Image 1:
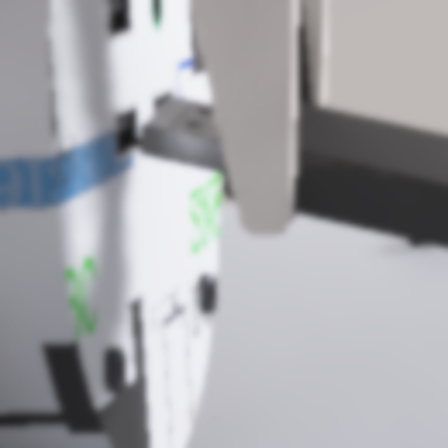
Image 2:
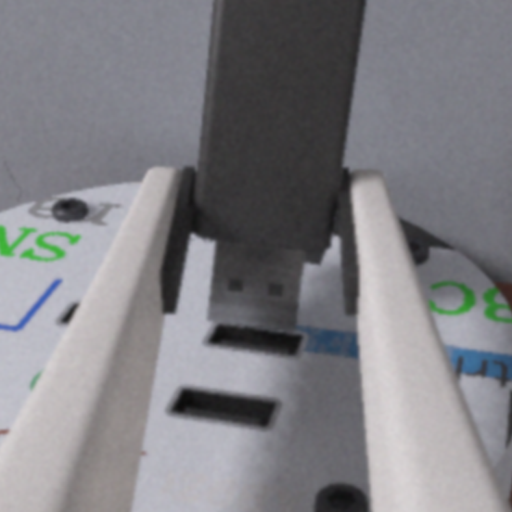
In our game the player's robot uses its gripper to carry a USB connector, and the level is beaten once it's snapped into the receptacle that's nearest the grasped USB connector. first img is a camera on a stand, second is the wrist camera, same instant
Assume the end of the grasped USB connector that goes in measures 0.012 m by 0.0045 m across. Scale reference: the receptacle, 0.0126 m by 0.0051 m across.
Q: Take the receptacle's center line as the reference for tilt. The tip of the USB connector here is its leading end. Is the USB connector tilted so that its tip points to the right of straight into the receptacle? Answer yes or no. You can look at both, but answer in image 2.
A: no

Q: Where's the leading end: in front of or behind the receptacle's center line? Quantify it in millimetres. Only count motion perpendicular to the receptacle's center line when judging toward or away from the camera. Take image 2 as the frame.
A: 0.6 mm in front

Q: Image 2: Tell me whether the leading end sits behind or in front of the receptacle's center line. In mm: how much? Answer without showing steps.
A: 0.6 mm in front

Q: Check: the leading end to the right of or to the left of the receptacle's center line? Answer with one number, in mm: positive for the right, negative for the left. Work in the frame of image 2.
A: -0.5

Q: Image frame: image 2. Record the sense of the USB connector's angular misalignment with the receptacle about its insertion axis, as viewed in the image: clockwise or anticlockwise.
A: anticlockwise

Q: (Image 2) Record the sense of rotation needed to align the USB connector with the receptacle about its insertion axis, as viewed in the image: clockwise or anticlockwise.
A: clockwise

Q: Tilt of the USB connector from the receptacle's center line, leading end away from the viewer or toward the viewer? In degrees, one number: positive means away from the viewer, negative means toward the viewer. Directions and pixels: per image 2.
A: -12
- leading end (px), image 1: (154,124)
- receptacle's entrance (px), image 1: (127,131)
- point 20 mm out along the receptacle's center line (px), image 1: (282,126)
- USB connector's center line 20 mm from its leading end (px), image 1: (305,158)
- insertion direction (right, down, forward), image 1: [-0.99, 0.02, 0.11]
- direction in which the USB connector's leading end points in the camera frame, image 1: [-0.97, -0.22, 0.13]
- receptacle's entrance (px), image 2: (255,339)
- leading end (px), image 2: (251,321)
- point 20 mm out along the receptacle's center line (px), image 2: (253,211)
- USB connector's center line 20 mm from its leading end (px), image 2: (268,178)
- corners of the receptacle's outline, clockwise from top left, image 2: (217,323), (304,335), (296,356), (206,343)
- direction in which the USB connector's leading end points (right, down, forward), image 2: [-0.14, 0.94, 0.31]
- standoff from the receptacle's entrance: 3.5 mm
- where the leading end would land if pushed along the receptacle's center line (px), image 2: (251,342)
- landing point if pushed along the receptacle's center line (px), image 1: (127,125)

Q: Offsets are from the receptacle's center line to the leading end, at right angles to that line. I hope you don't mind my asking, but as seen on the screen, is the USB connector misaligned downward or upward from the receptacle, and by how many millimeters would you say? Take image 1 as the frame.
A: Upward, 0.8 mm

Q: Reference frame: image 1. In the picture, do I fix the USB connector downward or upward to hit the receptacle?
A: Fix it downward in the picture.
